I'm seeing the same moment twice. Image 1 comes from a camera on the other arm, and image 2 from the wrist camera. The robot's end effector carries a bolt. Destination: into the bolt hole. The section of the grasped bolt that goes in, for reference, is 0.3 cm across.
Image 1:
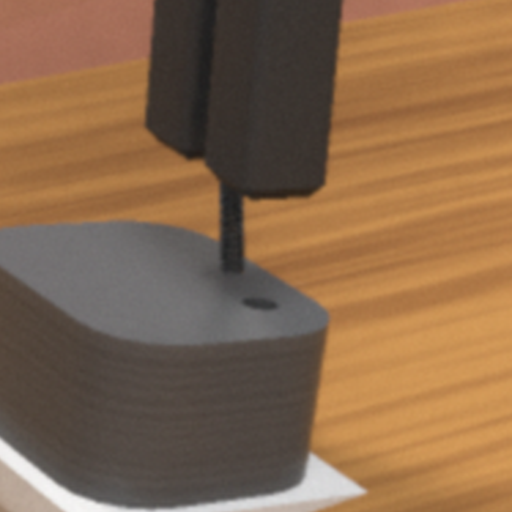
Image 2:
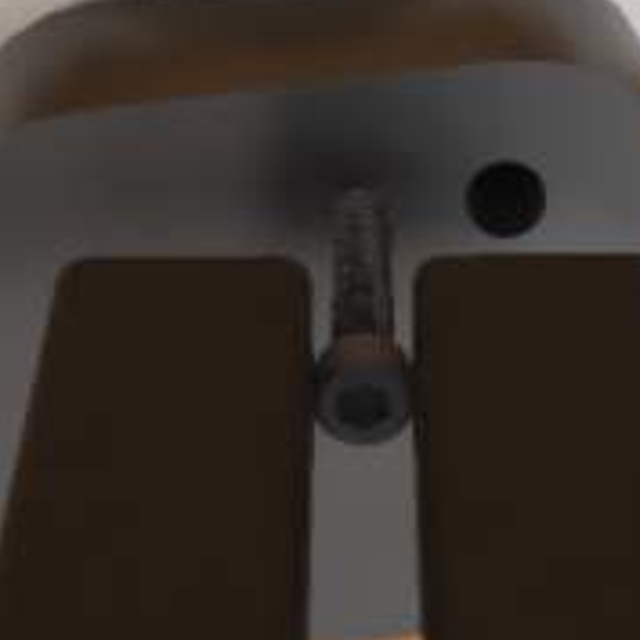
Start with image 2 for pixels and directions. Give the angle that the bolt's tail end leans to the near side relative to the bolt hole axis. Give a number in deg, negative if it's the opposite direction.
-8
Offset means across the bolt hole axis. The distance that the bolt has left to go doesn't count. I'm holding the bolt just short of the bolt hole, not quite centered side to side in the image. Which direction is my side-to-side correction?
Rightward.
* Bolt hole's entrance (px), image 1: (259, 303)
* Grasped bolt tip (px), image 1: (232, 271)
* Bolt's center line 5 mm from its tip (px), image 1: (231, 231)
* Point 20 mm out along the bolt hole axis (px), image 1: (283, 138)
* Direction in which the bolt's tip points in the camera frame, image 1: [-0.05, 0.95, 0.32]
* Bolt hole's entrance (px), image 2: (505, 199)
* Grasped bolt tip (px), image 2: (362, 214)
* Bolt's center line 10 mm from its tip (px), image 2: (362, 316)
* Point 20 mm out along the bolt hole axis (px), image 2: (542, 356)
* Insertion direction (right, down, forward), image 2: [-0.05, -0.21, 0.98]
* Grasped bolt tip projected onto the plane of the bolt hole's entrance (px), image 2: (361, 205)
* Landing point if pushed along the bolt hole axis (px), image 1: (230, 282)
